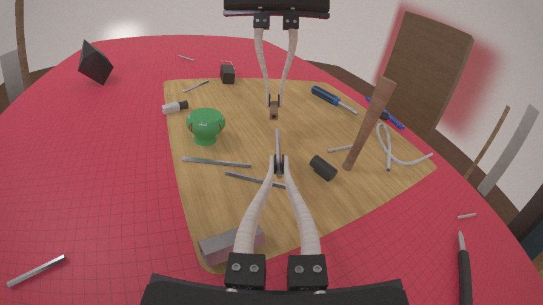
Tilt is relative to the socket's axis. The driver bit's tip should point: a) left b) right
b

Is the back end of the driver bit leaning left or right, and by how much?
Right, 2°

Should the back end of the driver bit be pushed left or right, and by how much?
Left, 2°

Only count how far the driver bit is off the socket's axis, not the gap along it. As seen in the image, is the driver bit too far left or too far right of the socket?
Too far right

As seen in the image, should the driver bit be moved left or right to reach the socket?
Left

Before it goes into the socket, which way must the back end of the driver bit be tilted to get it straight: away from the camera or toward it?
The back end must be tilted 2° toward the camera.

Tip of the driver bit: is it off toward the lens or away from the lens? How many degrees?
Toward the lens, 2°

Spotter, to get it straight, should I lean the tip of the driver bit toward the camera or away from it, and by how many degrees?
Away from the camera, 2°

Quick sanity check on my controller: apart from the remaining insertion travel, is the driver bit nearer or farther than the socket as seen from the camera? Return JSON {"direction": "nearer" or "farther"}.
{"direction": "farther"}
